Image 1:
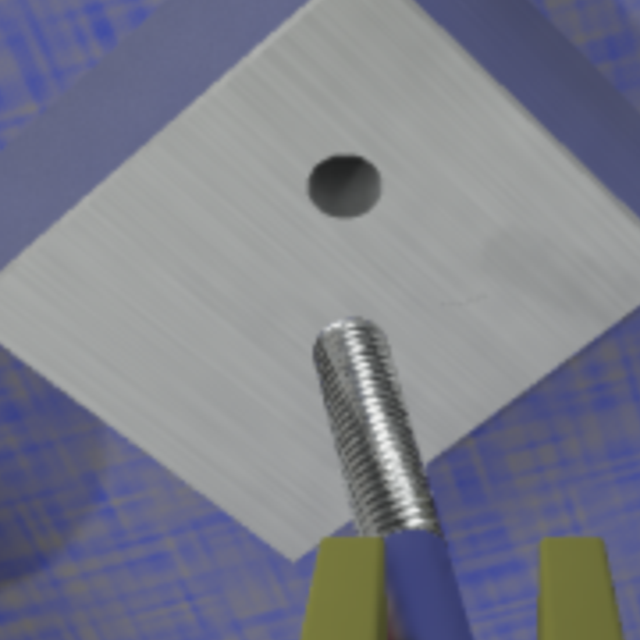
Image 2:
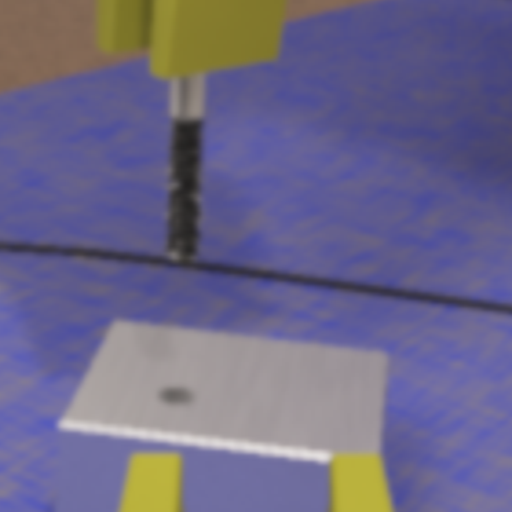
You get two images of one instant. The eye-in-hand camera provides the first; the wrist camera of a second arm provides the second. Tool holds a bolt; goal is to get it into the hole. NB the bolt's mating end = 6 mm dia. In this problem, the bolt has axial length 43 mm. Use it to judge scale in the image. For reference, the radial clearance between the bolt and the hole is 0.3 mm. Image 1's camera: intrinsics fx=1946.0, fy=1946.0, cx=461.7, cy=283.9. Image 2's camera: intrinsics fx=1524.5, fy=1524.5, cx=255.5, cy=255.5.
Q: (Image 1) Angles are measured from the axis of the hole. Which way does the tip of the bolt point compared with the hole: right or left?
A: Left
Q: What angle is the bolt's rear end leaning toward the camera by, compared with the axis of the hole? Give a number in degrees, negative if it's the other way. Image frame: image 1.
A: -5
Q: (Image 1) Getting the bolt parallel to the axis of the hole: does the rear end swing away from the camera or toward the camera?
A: toward
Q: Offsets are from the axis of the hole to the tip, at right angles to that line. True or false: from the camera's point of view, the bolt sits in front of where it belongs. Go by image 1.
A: True
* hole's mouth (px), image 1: (345, 186)
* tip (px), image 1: (349, 345)
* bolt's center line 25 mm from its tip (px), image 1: (413, 586)
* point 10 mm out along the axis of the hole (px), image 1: (346, 248)
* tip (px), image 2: (182, 256)
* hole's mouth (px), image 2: (176, 395)
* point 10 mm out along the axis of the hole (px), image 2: (180, 340)
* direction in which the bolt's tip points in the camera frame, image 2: [-0.05, 0.98, 0.18]
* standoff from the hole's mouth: 24.9 mm
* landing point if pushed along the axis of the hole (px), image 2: (172, 396)
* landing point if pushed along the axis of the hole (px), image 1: (344, 179)
